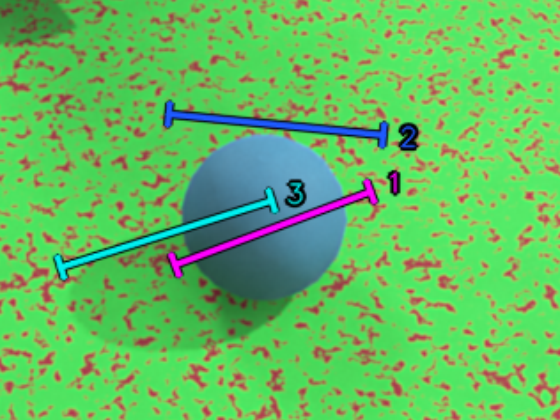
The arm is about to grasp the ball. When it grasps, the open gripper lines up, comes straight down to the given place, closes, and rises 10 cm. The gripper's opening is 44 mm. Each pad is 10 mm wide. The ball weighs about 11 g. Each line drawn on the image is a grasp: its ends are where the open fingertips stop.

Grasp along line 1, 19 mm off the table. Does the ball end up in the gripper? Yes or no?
Yes
